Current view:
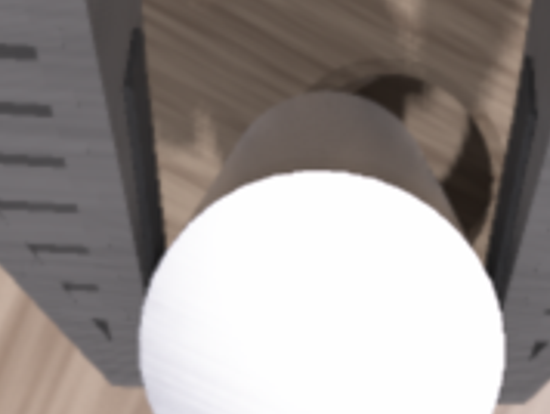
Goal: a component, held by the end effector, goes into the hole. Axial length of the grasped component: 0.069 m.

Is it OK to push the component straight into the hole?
Not yet. Tilt the component's back end 8 degrees to the left and 3 degrees toward the top of the picture, pivoting on its tip. Shift the component 5.9 mm to the right and 1.0 mm toward the top of the picture. Then guide it straight in.
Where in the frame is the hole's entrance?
(388, 184)
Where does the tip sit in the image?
(329, 199)
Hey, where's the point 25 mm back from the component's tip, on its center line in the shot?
(328, 238)
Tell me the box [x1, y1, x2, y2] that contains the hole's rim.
[283, 74, 492, 288]
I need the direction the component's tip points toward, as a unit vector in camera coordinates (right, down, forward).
[-0.08, -0.35, 0.93]
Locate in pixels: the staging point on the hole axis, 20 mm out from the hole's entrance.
(369, 200)
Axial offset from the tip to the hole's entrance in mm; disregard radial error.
Hard to tell when looking along the axis: about 0 to 17 mm. A side view would settle it.
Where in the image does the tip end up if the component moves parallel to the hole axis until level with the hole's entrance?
(339, 192)
